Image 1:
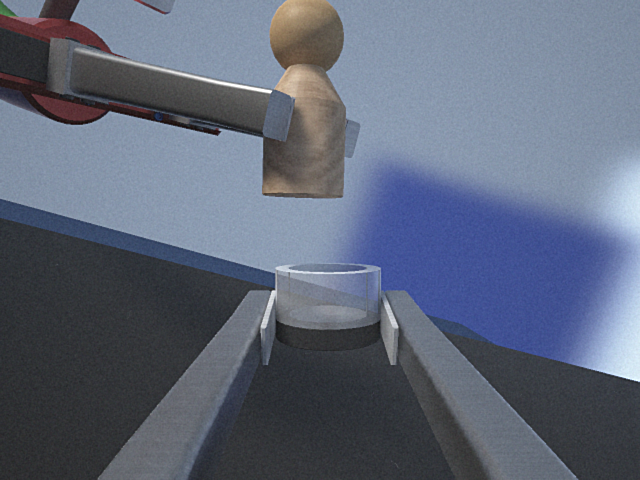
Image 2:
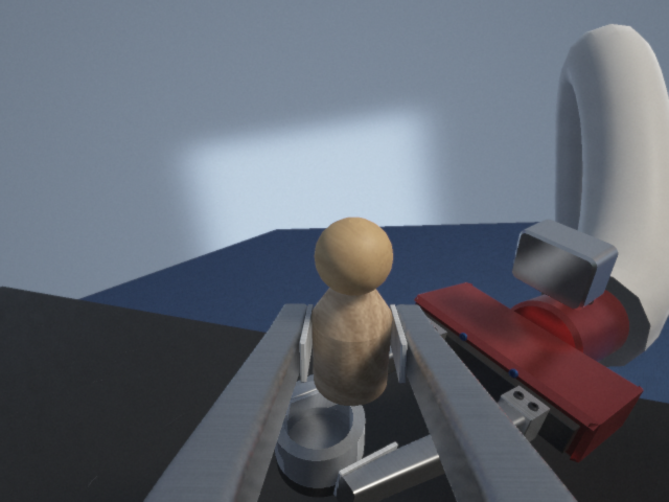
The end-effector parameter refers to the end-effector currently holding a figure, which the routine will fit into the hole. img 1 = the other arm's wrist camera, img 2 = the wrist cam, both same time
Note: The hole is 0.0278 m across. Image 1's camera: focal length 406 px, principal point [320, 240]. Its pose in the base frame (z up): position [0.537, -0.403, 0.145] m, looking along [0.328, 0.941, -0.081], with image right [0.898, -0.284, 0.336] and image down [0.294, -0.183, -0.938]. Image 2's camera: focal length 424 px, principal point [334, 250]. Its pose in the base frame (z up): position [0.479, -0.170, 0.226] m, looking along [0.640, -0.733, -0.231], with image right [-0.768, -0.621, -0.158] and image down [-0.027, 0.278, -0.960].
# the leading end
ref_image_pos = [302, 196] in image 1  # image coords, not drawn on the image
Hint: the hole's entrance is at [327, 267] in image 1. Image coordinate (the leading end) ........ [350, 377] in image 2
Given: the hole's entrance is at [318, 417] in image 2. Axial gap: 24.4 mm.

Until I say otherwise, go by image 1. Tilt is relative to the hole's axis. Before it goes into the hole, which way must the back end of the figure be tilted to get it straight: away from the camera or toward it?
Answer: The back end must be tilted 2° away from the camera.
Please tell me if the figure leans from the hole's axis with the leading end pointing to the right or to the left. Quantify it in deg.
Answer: left, 2°
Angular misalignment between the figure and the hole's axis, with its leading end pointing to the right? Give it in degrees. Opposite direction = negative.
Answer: -2
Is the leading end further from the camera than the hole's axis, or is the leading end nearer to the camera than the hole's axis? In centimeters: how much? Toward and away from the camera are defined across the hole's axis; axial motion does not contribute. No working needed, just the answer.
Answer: nearer, 0.9 cm
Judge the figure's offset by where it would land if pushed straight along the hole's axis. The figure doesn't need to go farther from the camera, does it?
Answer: Yes, it does.
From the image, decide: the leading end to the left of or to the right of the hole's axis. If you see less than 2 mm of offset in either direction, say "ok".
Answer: left
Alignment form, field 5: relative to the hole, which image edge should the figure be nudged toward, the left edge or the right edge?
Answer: Right edge
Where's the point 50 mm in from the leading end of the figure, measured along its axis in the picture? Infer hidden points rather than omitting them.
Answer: [306, 39]
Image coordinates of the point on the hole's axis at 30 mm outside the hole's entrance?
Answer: [328, 182]
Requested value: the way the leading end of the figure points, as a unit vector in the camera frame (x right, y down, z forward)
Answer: [-0.03, 1.00, 0.07]
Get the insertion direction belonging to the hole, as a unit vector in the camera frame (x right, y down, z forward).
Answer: [0.00, 1.00, 0.04]
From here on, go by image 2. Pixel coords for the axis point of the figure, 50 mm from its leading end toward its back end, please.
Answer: [353, 258]
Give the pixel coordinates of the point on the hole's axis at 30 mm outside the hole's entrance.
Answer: [316, 362]
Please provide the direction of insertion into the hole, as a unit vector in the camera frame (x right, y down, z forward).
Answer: [0.01, 0.85, 0.52]
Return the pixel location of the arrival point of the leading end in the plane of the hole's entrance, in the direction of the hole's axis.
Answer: [349, 420]
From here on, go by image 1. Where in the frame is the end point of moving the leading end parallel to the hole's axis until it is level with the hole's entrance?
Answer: [303, 270]
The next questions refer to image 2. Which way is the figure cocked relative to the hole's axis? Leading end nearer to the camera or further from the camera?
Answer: nearer
